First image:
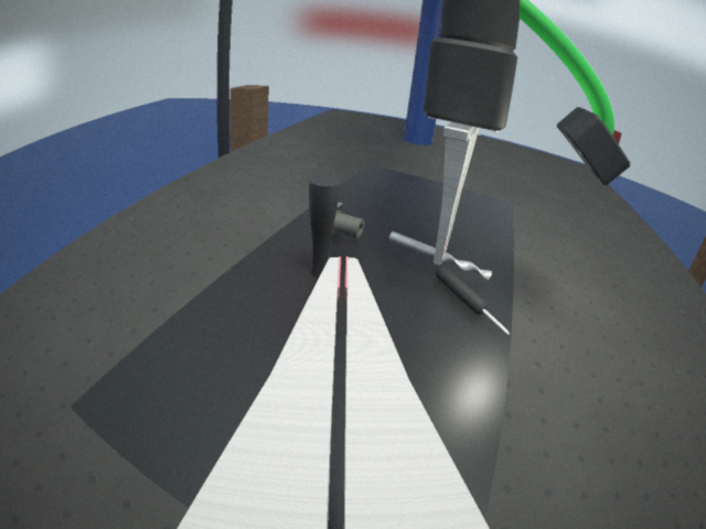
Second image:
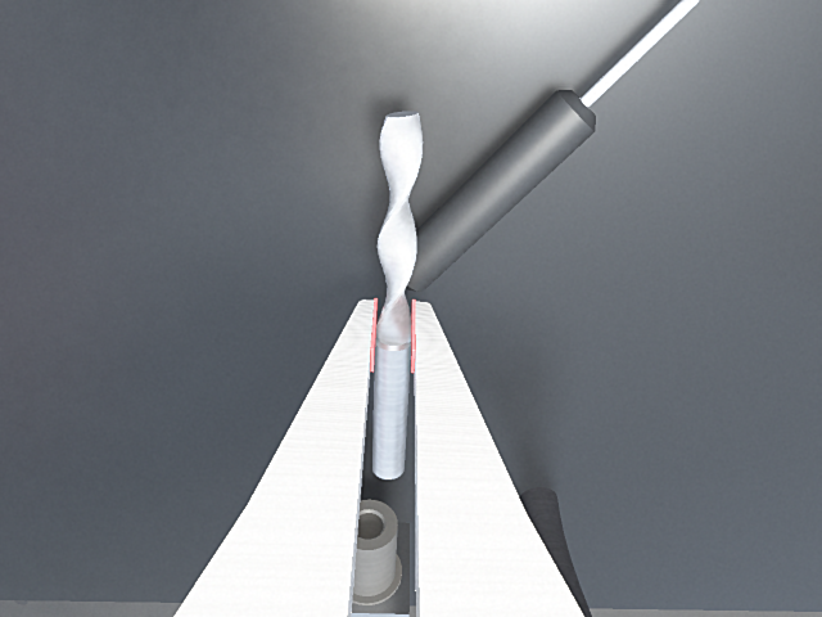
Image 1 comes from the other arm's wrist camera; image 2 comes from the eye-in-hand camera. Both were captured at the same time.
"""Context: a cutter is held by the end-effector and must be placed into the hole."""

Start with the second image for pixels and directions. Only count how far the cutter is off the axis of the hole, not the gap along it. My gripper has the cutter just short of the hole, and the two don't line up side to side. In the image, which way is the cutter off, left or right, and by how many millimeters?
Right, 4.8 mm
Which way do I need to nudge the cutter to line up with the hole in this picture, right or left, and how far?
Left, 4.8 mm
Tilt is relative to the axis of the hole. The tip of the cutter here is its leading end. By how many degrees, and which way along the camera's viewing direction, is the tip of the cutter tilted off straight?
5° toward the camera
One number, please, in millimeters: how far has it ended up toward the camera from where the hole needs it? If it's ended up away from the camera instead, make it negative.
+4.4 mm
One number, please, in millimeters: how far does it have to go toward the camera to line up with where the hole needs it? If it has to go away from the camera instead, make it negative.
-4.4 mm
